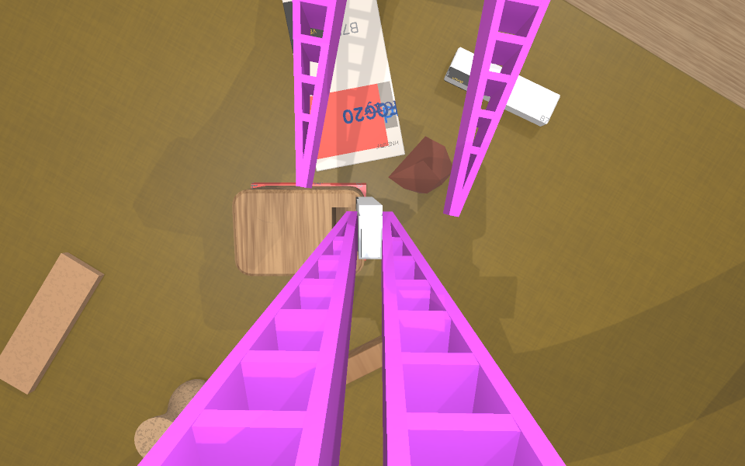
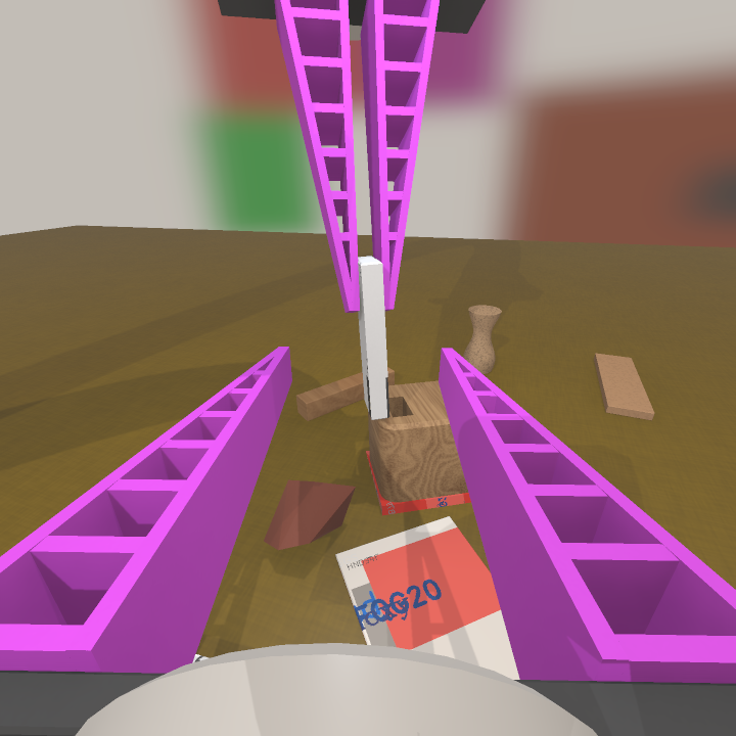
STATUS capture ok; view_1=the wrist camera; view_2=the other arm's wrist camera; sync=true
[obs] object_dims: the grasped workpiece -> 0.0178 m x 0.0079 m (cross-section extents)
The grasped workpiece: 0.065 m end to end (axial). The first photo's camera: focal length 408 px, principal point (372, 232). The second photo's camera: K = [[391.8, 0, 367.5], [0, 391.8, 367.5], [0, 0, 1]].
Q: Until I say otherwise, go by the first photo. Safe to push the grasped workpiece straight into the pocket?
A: Not yet. Tilt the grasped workpiece's tail end 2 deg left, pivoting on its tip. Shift the grasped workpiece 11.2 mm left and 6.2 mm down in the image. Then guide it straight in.
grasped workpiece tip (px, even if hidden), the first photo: (364, 215)
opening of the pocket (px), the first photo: (341, 226)
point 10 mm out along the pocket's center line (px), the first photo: (340, 230)
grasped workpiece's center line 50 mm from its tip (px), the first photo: (368, 227)
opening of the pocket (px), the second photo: (397, 406)
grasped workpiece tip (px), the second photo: (376, 409)
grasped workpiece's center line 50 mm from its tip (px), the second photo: (369, 298)
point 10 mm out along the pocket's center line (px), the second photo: (397, 386)
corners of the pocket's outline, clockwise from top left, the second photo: (383, 398), (402, 396), (413, 415), (392, 417)
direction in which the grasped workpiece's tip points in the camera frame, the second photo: [0.06, 0.91, 0.40]
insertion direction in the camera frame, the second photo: [0.03, 0.93, 0.36]
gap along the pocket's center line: 2.7 mm
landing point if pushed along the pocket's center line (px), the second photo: (376, 415)
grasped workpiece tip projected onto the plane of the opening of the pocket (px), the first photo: (364, 214)
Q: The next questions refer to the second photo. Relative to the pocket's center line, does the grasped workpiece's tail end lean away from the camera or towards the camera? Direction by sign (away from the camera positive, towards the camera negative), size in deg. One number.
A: -2
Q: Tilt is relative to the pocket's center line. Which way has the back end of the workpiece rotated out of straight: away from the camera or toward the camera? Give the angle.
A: Toward the camera, 2°
